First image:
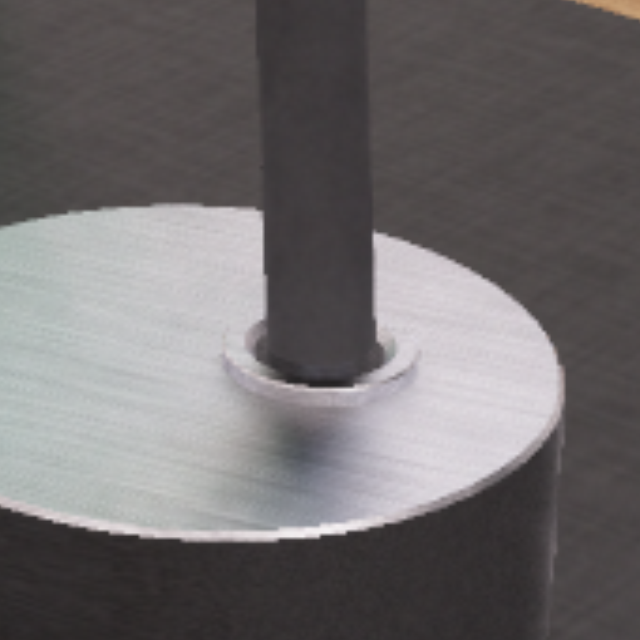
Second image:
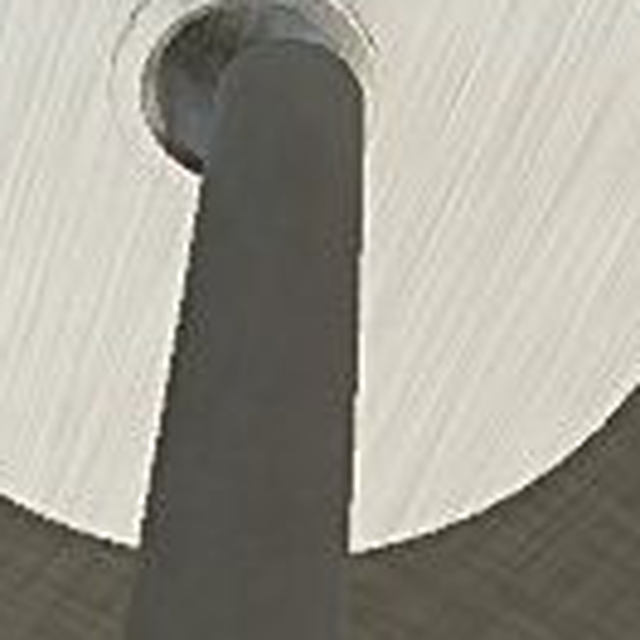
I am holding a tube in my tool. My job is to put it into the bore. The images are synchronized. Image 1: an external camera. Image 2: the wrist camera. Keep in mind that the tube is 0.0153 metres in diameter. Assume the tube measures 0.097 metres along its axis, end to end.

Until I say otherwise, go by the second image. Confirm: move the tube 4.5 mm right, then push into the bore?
No. That move goes the wrong way. Swing the tube's back end 3.7° right and 3.9° towards the camera, pivoting on its tip. Shift the tube 4.5 mm left. Then slide it straight in.
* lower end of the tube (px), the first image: (321, 343)
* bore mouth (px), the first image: (320, 344)
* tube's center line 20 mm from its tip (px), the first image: (317, 211)
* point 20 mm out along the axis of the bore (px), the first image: (325, 216)
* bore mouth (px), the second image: (245, 95)
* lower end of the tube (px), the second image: (289, 104)
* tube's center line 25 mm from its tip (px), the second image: (275, 254)
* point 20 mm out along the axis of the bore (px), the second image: (243, 196)
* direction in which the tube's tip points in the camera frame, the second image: [0.18, -0.64, 0.75]
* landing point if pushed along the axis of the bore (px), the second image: (289, 93)
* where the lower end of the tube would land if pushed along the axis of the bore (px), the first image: (320, 358)
